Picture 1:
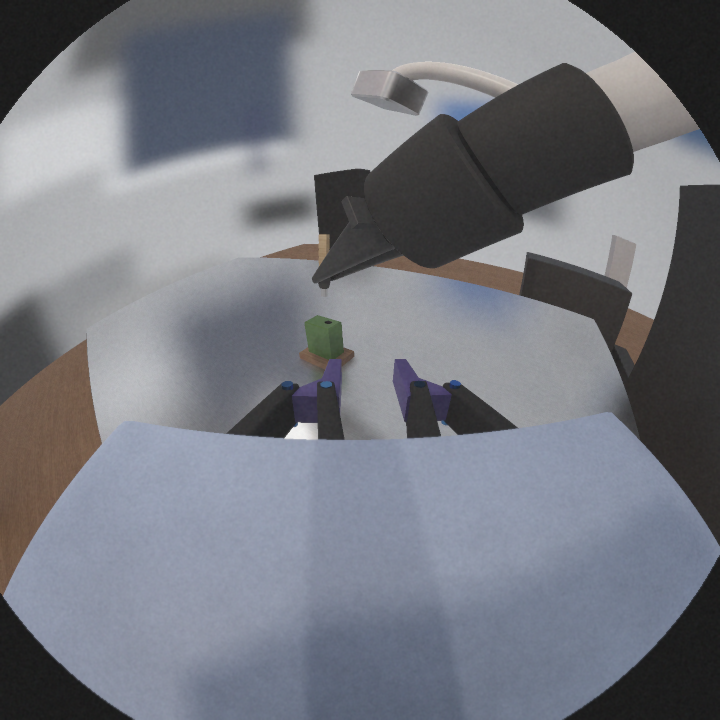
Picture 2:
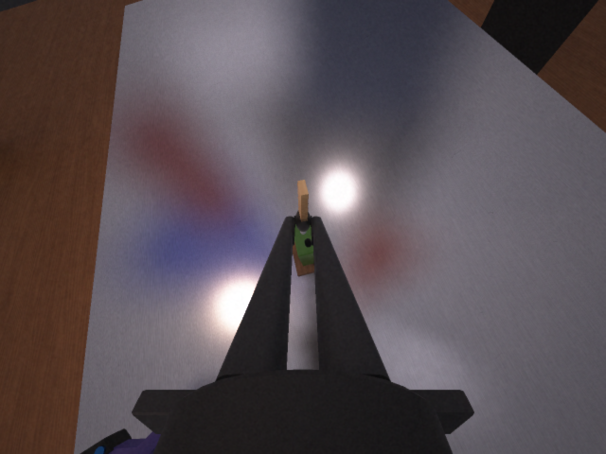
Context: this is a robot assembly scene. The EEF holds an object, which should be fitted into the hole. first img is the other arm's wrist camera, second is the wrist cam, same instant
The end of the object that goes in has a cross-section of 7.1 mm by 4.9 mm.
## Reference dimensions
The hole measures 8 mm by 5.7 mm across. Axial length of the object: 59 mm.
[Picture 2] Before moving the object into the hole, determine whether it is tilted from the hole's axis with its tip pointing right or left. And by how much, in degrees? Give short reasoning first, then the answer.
Tip at (302, 230)
50 mm back along its center line: (302, 196)
If it were straight, that would be at (292, 198)
The difference has a component of 10.7 px right
At about 1.71 px/mm, that's 10.7 / 1.71 = 6.3 mm
Its back end leans asin(6.3 / 50) = 7° that way, so its tip points left
So: Left, 7 deg

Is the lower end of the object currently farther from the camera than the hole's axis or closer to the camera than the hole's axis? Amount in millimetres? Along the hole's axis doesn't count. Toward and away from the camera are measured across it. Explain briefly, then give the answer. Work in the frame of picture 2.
Picture 2: tip at (302, 230), hole at (308, 242)
Picture 1: tip at (324, 296), hole at (328, 322)
Let g be the gap along the axis, d the offset away from picture 2's camera, and s the offset to the right in picture 2
s ≈ -0.9 mm
In picture 2 it looks 10.5 mm out along the axis: 0.33 g + 0.94 d + 0.01 s = 10.5
In picture 1 it looks 25.8 mm out along the axis: 0.9 g + 0.29 d + 0.33 s = 25.8
Solving: g = 28.6 mm, d = 1.1 mm
So: Farther, 1.1 mm
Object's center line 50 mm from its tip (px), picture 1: (324, 244)
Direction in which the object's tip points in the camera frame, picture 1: [-0.02, 0.88, 0.48]
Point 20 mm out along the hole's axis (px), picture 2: (305, 235)
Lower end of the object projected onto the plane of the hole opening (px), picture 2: (306, 242)
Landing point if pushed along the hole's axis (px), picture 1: (327, 322)
